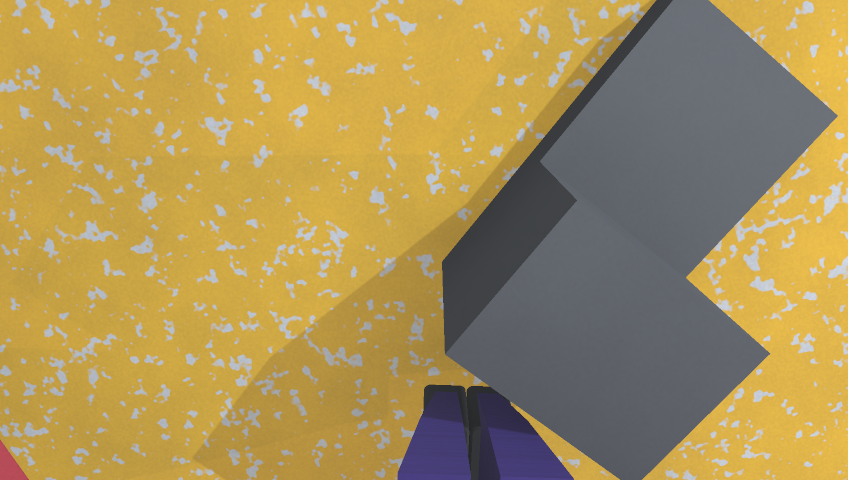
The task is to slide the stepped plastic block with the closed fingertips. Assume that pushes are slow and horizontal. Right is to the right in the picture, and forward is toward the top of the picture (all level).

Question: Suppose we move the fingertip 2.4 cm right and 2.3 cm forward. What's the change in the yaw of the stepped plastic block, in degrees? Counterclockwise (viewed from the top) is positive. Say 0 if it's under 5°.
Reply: 14
